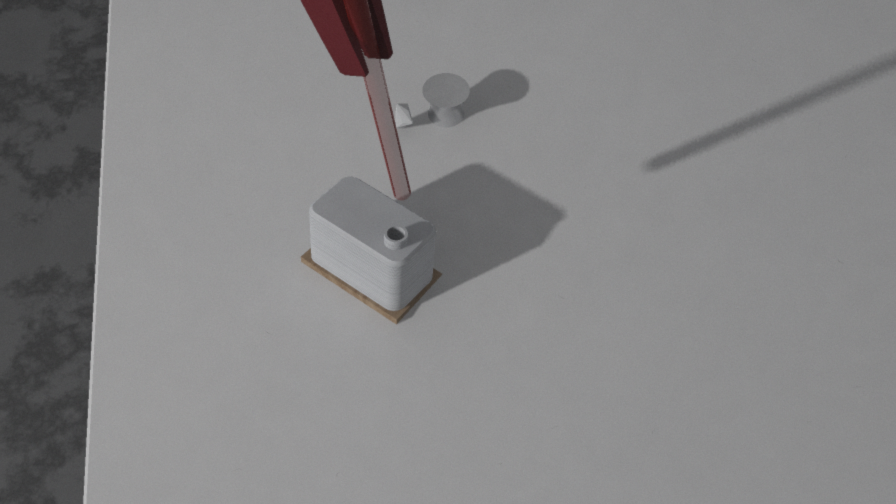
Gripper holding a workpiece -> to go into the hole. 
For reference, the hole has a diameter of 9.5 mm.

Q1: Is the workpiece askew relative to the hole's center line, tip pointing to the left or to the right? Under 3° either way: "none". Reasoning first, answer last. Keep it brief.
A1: Tip at (402, 192)
50 mm back along its center line: (388, 135)
If it were straight, that would be at (405, 118)
The difference has a component of 16.5 px to the left
At about 2.19 px/mm, that's 16.5 / 2.19 = 7.5 mm
Its rear end leans asin(7.5 / 50) = 9° that way, so its tip points to the right
Answer: right
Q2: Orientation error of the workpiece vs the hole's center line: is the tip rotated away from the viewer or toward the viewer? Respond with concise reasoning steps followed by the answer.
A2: If it were straight, the workpiece would be seen about 43° from end-on
It's seen about 32° from end-on
Its rear end leans 43 - 32 = 11° toward the viewer, so its tip points away from the viewer
Answer: away
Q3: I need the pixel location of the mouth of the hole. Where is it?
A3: (396, 233)
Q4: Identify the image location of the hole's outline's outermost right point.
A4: (405, 233)
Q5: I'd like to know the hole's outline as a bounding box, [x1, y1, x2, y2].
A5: [386, 226, 405, 240]
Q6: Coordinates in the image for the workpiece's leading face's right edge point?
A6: (411, 192)
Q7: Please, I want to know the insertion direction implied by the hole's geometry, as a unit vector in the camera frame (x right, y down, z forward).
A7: [-0.06, 0.65, 0.76]
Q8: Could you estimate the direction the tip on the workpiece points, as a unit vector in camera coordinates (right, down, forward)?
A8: [0.09, 0.47, 0.88]
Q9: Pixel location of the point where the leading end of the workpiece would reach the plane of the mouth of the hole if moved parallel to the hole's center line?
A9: (400, 231)
